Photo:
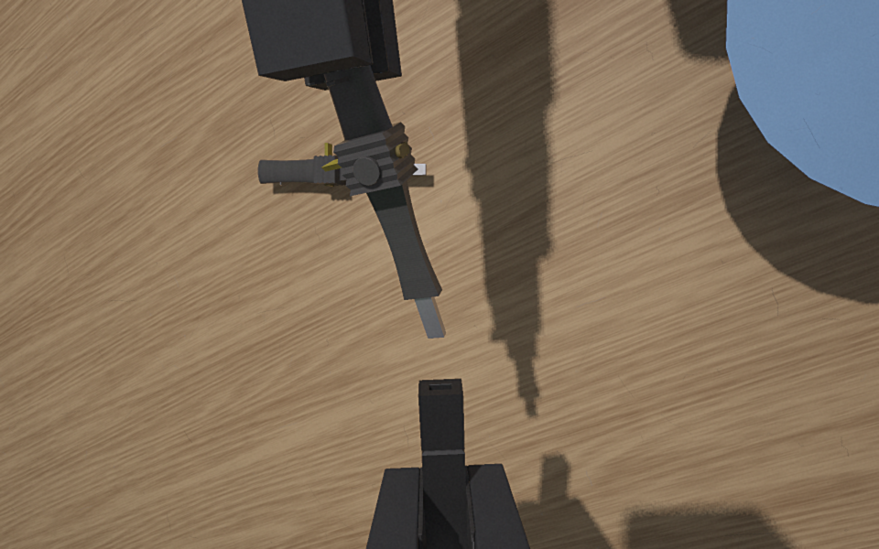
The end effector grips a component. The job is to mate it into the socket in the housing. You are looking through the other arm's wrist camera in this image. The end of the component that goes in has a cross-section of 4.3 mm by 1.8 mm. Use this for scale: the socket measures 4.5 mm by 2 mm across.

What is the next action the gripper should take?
Tilt the component's back end 14° to the right and 7° away from the viewer, pivoting on its tip. Twist it 19° anticlockwise, as seen from its back end. Move the component 21.1 mm toward the viewer. Then slide it straight in.

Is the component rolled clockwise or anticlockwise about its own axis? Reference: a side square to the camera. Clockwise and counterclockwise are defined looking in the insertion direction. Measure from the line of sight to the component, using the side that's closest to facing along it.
Clockwise
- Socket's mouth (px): (440, 386)
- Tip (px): (437, 336)
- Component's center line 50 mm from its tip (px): (367, 129)
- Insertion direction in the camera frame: [0.04, 0.96, 0.29]
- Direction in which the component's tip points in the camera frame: [0.28, 0.88, 0.39]
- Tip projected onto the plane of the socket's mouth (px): (437, 342)
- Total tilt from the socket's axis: 16°
